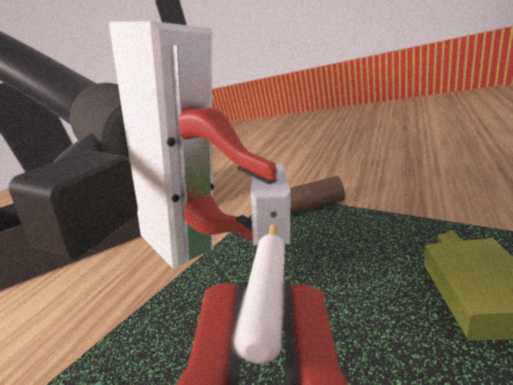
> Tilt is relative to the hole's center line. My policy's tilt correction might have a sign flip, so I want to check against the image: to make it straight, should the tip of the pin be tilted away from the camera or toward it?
The tip should be tilted toward the camera.
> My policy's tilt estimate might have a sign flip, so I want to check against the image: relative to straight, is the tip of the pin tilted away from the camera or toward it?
The tip is tilted away from the camera.
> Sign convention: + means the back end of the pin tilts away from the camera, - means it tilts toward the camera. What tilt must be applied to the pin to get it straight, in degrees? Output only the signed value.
+8.2
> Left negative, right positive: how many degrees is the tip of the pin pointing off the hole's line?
5.0°
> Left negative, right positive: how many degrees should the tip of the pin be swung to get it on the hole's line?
-5.0°
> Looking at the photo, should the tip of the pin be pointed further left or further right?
It should be pointed further left.
